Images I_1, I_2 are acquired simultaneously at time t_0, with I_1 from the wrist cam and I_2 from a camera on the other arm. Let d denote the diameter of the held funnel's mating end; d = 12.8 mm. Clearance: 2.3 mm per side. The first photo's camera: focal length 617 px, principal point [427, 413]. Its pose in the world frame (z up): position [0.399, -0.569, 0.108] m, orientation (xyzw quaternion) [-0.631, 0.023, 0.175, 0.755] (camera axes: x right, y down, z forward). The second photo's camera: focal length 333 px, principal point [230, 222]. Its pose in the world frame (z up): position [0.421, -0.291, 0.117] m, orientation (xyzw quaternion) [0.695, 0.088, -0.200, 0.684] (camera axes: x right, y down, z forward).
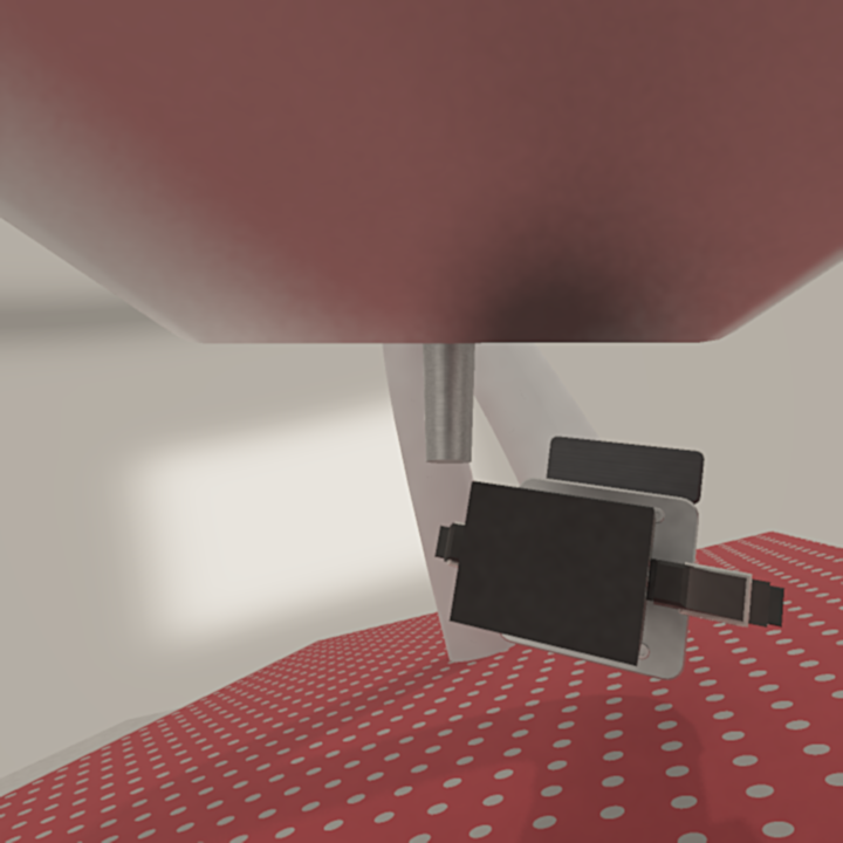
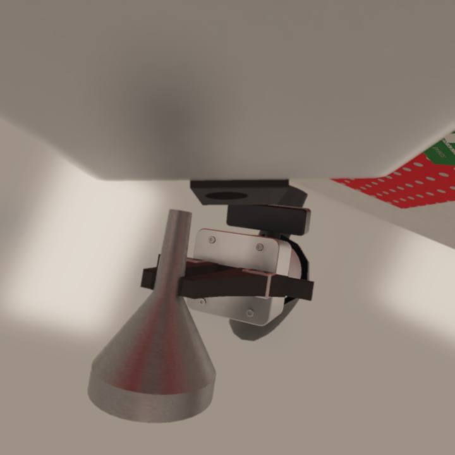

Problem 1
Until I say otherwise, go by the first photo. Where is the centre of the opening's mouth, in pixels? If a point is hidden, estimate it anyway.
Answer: [551, 498]
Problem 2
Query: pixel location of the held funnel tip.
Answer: [448, 461]
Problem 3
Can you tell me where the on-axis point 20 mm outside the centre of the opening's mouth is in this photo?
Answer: [563, 414]
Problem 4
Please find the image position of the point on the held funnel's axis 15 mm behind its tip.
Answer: [448, 395]
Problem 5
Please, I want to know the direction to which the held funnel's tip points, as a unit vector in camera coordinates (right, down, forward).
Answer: [-0.01, 0.99, -0.17]
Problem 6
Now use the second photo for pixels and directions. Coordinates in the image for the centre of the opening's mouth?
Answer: [226, 196]
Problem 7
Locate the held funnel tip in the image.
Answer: [180, 211]
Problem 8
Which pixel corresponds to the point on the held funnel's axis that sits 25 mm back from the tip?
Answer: [171, 266]
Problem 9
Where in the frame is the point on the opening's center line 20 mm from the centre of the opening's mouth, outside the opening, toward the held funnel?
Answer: [226, 246]
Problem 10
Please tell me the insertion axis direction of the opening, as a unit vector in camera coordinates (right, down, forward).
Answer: [-0.01, -0.99, 0.10]
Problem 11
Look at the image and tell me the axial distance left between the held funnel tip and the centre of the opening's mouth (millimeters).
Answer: 3.8
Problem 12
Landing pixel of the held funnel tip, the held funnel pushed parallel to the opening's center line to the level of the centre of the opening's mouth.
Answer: [180, 202]
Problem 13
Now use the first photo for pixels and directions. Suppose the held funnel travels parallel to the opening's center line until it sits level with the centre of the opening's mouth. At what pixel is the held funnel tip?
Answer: [445, 478]
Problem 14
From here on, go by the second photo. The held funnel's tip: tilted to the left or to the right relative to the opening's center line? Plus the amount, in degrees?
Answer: 9° right
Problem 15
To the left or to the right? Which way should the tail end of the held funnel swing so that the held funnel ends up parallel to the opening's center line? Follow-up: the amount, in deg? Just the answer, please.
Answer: 9° right
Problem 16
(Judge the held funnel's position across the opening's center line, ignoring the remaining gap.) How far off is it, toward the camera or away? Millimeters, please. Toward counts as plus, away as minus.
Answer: -17.5 mm
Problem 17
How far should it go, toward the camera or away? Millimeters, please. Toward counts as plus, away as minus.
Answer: +17.5 mm
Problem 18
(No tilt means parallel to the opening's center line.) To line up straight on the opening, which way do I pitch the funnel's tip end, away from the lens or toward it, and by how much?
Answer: Away from the lens, 4°
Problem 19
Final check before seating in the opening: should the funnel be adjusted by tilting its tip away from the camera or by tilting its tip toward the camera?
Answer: It should be adjusted by tilting its tip 4° away from the camera.
